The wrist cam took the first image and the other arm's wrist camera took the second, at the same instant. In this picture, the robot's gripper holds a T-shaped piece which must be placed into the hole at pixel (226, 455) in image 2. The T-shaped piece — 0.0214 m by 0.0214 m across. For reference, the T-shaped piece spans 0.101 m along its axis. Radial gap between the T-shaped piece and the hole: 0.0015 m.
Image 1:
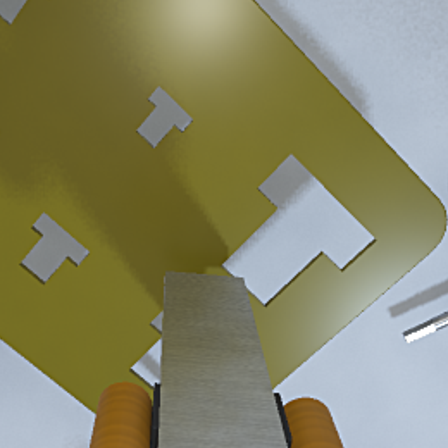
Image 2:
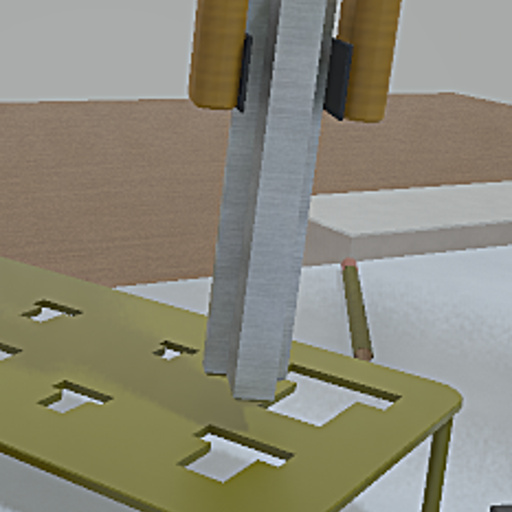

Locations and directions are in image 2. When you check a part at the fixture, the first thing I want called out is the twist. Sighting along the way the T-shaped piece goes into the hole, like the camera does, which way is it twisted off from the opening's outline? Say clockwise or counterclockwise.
counterclockwise

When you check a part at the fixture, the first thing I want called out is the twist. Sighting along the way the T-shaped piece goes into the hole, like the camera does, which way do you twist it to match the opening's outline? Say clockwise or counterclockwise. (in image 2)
clockwise

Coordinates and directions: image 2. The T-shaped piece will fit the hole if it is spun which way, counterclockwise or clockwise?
clockwise

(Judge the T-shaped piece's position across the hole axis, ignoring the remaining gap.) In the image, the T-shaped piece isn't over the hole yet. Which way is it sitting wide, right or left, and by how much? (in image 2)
Right, 3.6 mm

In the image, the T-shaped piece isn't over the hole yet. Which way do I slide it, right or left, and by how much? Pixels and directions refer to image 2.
Left, 3.6 mm

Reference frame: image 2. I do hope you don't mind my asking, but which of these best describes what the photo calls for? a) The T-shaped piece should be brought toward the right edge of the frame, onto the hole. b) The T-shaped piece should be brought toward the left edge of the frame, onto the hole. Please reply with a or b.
b

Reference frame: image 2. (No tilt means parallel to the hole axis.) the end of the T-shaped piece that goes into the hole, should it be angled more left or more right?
right

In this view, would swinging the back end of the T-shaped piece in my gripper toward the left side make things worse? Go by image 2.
No

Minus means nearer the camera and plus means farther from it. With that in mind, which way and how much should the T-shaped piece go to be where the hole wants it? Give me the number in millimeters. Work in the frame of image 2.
-21.0 mm

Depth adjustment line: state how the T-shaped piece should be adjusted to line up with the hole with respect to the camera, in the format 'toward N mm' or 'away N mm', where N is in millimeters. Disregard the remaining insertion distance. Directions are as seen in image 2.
toward 21.0 mm

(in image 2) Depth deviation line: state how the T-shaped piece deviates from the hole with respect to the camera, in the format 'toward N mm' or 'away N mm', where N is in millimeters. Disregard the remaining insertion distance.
away 21.0 mm
